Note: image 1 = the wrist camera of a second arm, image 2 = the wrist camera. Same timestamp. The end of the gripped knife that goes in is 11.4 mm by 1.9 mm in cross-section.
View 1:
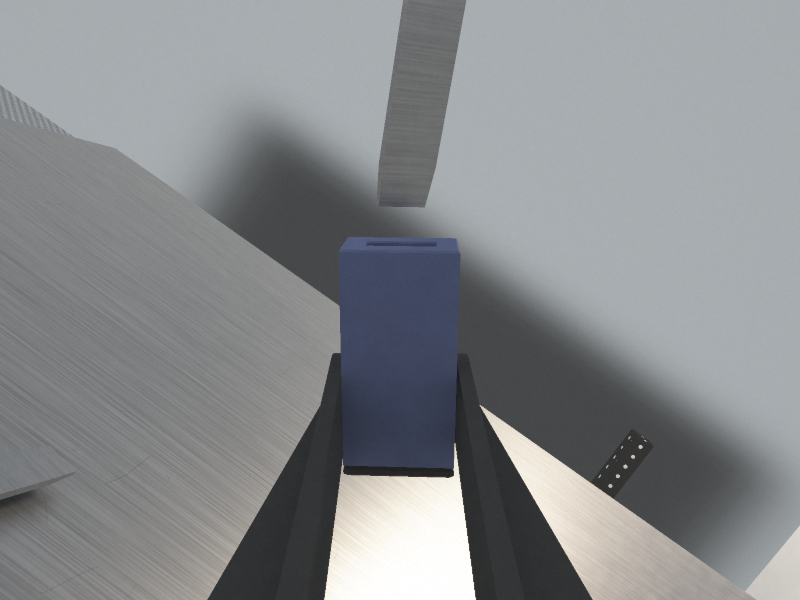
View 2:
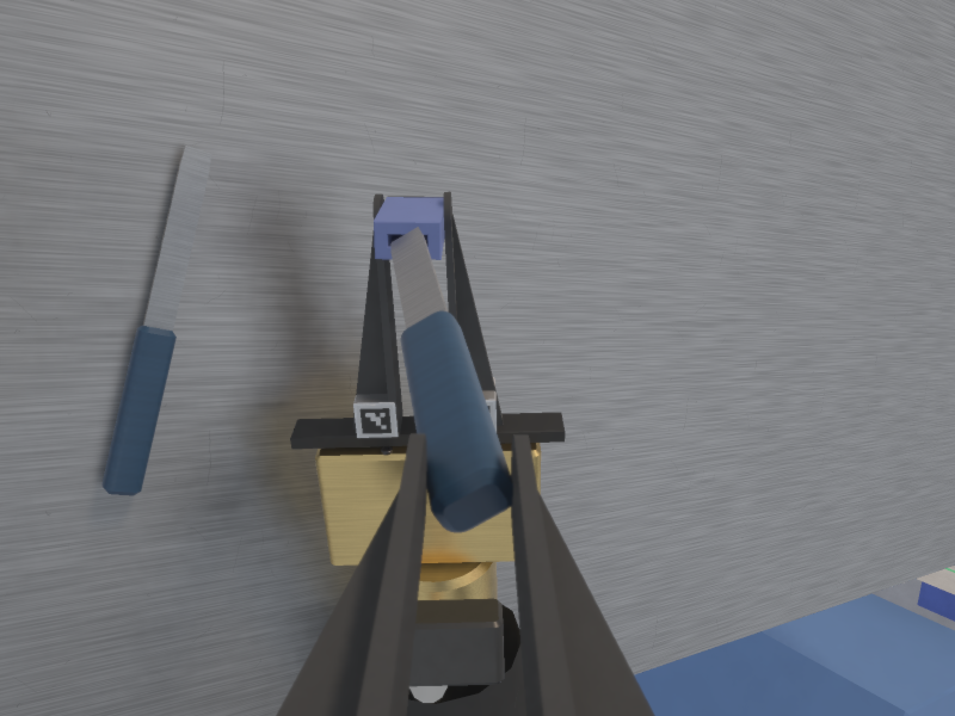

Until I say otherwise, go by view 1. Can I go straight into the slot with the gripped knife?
No. Swing the gripped knife's tail end 9 degrees to the left and 7 degrees away from the viewer, pivoting on its leading end. Turn it 30 degrees clockwise, as seen from its tail end. Shift the gripped knife 3 mm toward the viewer. Then guide it straight in.
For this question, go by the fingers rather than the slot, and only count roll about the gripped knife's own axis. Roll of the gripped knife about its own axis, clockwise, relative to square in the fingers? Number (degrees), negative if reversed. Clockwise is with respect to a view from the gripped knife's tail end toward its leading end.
-30
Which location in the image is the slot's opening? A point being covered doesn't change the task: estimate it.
[400, 243]
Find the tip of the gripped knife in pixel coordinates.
[400, 206]
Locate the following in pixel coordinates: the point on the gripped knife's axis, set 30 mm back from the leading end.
[427, 44]
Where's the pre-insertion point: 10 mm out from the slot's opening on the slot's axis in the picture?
[401, 191]
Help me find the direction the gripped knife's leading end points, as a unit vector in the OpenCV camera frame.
[-0.16, 0.91, 0.39]
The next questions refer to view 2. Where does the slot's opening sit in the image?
[407, 240]
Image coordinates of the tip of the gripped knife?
[405, 235]
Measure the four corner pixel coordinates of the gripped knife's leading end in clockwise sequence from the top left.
[391, 242], [418, 226], [419, 229], [392, 244]
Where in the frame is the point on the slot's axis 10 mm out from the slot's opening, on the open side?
[405, 247]
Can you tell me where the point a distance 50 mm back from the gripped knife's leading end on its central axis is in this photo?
[421, 296]
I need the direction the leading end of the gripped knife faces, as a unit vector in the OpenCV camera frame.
[-0.16, -0.46, 0.87]
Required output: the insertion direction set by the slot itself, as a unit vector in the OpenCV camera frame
[0.00, -0.37, 0.93]
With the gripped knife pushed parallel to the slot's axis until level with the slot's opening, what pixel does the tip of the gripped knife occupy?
[407, 231]
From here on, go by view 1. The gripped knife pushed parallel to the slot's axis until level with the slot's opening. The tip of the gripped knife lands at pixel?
[400, 240]
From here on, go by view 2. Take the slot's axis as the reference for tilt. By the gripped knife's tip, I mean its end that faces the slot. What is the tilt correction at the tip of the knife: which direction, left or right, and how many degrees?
Right, 9°
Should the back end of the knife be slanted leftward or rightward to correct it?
It should be slanted leftward.
